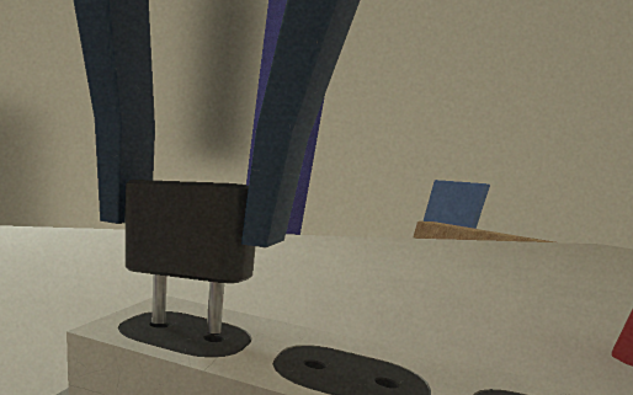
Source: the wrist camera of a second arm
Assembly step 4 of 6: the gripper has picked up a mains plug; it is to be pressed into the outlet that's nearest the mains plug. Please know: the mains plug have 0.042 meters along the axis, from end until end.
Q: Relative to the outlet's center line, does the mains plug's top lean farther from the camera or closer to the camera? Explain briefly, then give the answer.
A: If it were straight, the mains plug would be seen about 70° from end-on
It's seen about 76° from end-on
Its top leans 76 - 70 = 6° farther from the camera, so its lower end points closer to the camera
=> farther
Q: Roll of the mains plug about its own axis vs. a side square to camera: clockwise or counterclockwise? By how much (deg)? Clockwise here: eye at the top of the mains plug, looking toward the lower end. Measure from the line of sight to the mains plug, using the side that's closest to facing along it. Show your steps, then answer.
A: Across its lower end, its midline runs from (152, 322) to (219, 334)
Square to the camera, that would run from (147, 326) to (222, 330)
So it's rolled about 25° clockwise
=> 25° clockwise
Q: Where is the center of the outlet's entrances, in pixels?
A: (185, 331)
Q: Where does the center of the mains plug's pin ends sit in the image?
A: (185, 328)
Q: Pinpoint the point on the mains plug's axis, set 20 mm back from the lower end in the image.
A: (188, 263)
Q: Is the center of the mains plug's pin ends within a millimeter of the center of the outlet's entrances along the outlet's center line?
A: yes
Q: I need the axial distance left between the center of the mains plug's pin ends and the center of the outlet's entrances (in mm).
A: 0.9
